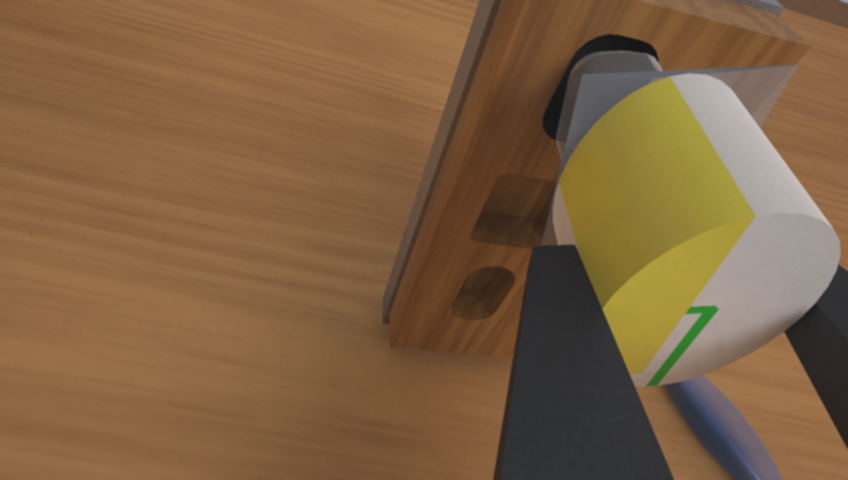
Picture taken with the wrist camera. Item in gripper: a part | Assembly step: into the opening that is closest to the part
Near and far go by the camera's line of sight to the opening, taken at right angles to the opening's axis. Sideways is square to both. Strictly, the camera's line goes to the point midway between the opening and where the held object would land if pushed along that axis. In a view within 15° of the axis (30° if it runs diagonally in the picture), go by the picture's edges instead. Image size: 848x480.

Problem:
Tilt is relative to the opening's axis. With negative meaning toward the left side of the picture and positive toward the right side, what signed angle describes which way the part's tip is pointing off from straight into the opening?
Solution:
+1.5°
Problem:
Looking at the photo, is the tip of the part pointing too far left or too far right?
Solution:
It's pointing too far right.
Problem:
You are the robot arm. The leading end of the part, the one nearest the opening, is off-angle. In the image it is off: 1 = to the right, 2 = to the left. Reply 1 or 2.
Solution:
1
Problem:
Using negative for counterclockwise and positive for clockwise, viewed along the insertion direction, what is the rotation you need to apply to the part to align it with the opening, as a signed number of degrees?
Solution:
+15.9°
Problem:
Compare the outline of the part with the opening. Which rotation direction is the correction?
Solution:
Clockwise
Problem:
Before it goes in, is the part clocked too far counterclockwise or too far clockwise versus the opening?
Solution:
counterclockwise
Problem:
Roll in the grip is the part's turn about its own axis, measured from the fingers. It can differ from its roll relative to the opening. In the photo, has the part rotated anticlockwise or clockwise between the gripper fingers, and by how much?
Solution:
It has rotated 2.9° anticlockwise between the fingers.
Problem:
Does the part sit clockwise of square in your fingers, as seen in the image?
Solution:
No
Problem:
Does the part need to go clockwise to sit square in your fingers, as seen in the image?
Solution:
Yes
